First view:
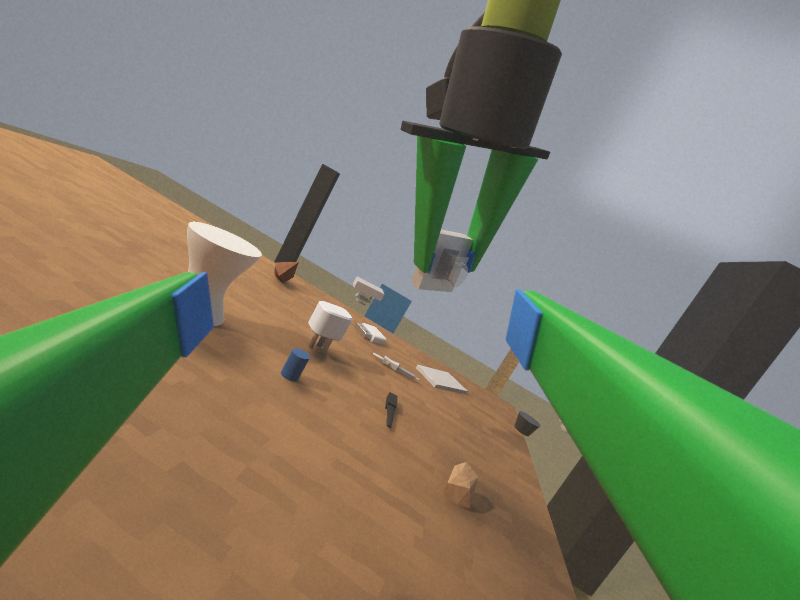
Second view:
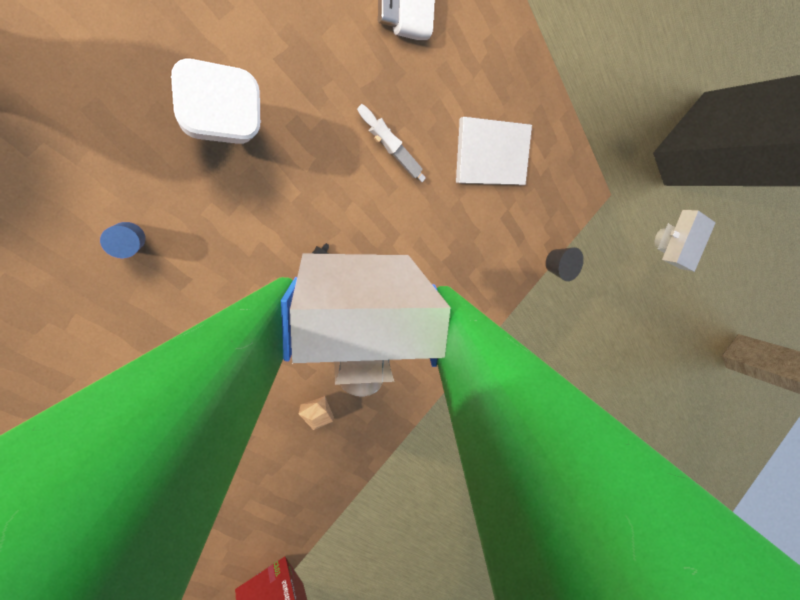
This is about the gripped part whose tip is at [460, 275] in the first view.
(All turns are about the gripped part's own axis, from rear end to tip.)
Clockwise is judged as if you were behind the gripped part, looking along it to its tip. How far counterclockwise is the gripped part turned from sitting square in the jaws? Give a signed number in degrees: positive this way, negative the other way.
7
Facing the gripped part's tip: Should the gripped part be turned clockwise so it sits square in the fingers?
no
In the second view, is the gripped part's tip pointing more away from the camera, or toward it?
away
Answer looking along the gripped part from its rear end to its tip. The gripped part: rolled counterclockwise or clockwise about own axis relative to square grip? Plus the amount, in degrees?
7° counterclockwise
